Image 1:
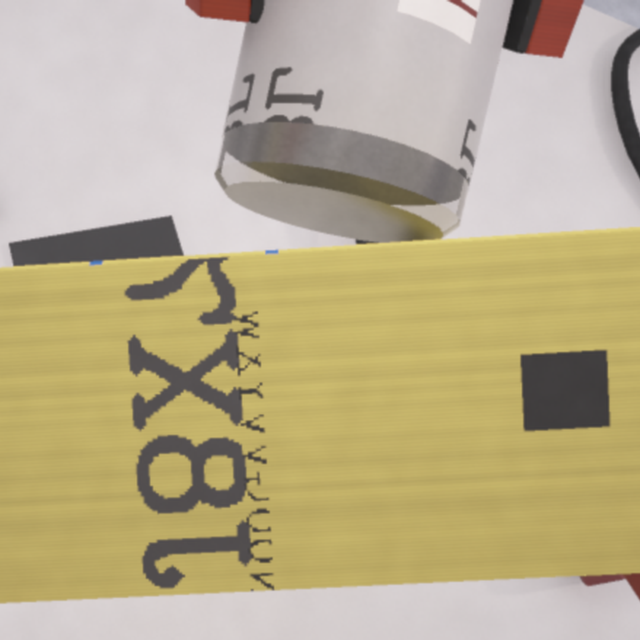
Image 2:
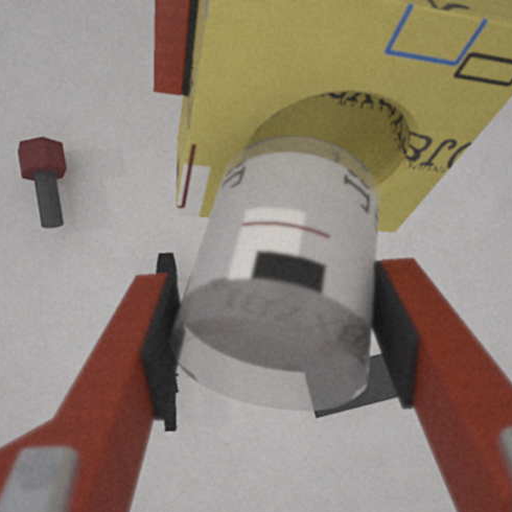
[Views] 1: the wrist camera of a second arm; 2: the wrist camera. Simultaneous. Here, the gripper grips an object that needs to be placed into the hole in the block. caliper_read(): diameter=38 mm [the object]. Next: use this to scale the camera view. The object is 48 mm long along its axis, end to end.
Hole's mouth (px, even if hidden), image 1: (275, 289)
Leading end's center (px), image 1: (332, 216)
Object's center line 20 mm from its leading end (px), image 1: (361, 87)
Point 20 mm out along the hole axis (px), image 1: (268, 159)
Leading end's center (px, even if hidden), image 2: (299, 192)
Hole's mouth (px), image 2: (328, 163)
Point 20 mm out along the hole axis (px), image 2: (341, 225)
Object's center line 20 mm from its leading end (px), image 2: (287, 257)
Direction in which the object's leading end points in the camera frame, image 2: [0.20, -0.81, 0.56]
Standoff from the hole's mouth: 10.7 mm
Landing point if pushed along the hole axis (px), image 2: (294, 159)
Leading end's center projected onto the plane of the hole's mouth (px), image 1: (336, 285)
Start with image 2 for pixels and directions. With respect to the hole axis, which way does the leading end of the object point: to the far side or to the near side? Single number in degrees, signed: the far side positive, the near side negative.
8
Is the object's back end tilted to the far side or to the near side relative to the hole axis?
Near side
